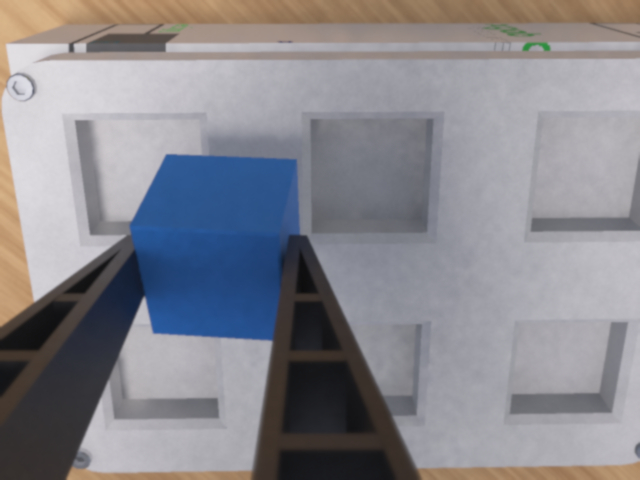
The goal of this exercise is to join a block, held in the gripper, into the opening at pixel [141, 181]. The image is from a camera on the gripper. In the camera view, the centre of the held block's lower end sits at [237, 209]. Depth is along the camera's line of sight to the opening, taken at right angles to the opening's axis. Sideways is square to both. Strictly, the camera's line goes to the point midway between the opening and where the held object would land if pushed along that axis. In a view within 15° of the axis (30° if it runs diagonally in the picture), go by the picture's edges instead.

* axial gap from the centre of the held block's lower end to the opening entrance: 19.6 mm
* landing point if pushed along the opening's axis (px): [244, 180]
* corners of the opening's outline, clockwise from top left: [71, 122], [198, 121], [205, 237], [87, 238]

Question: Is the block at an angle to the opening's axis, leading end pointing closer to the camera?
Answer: yes

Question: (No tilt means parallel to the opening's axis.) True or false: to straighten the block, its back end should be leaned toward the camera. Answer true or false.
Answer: true

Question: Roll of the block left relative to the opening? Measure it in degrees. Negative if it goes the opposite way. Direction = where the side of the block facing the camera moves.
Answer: 0
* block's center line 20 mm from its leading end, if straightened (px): [227, 246]
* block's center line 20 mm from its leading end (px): [216, 271]

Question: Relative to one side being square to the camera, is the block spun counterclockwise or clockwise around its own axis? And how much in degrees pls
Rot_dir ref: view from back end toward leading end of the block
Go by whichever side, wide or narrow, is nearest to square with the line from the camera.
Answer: counterclockwise, 19°
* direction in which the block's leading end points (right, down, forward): [0.09, -0.61, 0.79]
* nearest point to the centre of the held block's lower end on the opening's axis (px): [120, 210]

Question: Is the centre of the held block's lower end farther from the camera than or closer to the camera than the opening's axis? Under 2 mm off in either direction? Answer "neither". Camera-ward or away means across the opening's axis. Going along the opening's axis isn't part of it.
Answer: closer

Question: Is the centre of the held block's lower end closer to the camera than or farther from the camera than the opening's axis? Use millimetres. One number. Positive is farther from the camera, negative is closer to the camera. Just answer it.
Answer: -11.4
